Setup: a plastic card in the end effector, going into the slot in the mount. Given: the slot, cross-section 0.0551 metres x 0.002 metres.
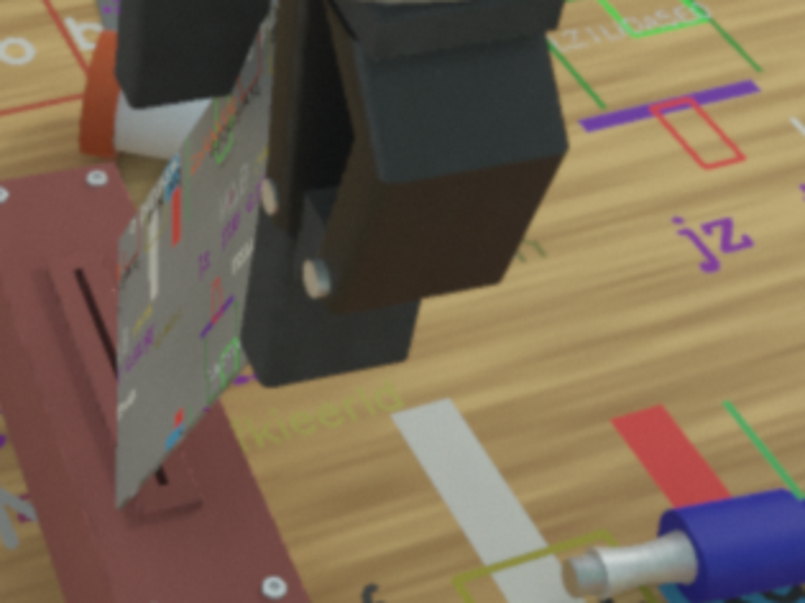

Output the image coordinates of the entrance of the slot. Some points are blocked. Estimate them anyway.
(118,371)
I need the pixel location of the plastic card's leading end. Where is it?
(119,369)
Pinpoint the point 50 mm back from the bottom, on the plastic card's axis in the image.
(217,239)
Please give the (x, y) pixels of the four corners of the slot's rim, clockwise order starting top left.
(72,270), (82,269), (169,482), (158,484)
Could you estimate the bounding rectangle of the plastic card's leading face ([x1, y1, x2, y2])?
[116, 246, 122, 502]
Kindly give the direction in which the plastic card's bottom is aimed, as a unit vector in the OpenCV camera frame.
[-0.31, 0.50, 0.81]
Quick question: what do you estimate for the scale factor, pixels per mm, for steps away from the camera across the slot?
4.0
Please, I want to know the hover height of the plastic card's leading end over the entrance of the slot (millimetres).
8 mm
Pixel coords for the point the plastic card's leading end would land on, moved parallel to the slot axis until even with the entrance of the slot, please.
(117,398)
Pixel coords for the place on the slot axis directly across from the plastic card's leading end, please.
(121,342)
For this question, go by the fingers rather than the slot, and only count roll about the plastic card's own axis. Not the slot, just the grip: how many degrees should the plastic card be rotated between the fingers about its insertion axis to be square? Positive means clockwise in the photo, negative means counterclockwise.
-13.0°
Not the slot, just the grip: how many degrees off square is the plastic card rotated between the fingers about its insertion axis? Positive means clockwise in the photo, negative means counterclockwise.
13.0°
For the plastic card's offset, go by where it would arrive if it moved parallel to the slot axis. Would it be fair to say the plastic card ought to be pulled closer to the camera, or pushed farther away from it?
pushed
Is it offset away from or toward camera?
Toward
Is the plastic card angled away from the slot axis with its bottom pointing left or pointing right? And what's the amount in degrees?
Left, 16.0 deg
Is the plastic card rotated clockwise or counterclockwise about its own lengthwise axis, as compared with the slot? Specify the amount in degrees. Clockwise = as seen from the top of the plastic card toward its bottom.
Clockwise, 14.7 deg
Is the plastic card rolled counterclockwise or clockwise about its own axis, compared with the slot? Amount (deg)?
Clockwise, 14.7 deg
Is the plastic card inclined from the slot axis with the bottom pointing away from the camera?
Yes
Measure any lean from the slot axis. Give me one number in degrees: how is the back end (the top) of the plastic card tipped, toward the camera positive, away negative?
+14.2°
